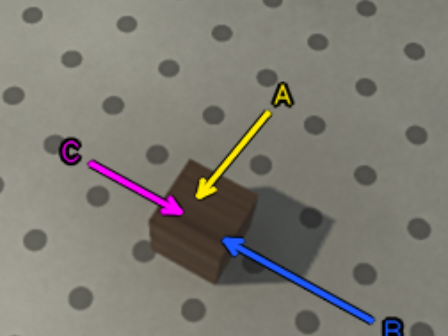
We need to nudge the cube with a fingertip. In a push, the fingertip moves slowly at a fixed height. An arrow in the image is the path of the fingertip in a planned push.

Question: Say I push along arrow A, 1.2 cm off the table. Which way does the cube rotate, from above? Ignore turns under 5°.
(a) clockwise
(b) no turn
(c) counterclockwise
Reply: c
